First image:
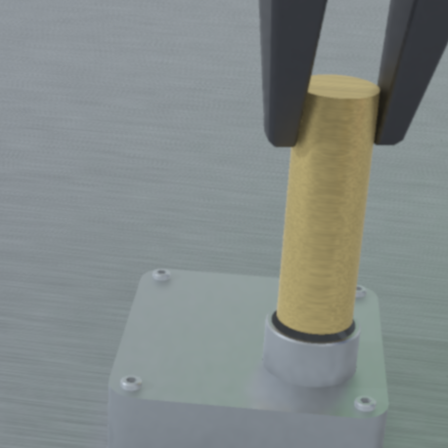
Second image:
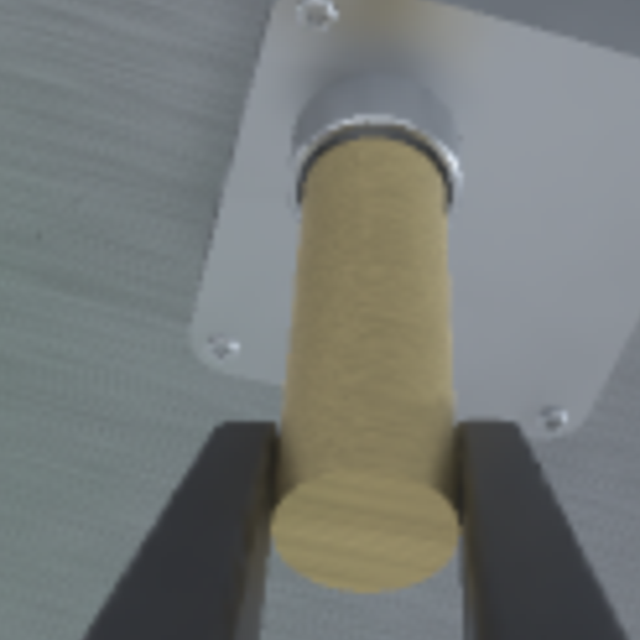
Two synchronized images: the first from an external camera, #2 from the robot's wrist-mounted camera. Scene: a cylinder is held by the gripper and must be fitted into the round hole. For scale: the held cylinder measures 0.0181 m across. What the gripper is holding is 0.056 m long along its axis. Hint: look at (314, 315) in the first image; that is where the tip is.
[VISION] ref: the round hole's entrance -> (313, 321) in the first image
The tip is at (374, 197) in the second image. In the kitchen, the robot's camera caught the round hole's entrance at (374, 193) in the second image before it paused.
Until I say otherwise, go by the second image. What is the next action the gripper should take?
It's lined up and straight, so slide it straight in.
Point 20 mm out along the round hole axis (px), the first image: (321, 245)
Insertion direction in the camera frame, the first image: [-0.06, 0.91, 0.41]
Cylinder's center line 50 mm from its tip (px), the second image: (366, 485)
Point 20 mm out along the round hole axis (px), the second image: (371, 289)
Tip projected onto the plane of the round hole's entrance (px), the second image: (374, 189)
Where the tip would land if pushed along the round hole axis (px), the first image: (314, 322)
